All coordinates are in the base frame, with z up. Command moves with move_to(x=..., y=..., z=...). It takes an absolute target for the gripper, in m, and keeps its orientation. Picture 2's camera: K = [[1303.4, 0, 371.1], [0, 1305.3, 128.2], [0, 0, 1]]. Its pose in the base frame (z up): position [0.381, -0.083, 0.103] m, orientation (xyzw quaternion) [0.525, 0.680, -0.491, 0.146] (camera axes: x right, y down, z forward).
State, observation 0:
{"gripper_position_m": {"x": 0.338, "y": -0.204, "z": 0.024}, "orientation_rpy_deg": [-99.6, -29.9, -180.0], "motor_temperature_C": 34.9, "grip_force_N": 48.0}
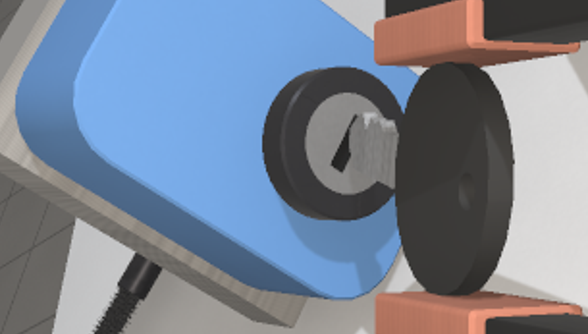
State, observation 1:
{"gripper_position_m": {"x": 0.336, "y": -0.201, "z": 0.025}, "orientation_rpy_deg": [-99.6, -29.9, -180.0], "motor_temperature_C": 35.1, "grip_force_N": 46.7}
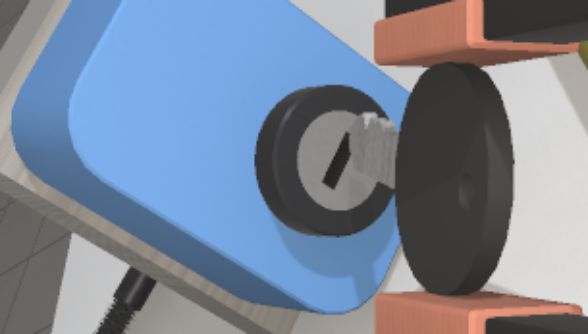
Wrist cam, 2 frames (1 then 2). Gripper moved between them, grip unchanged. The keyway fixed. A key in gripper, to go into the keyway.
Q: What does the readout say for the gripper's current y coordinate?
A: -0.201
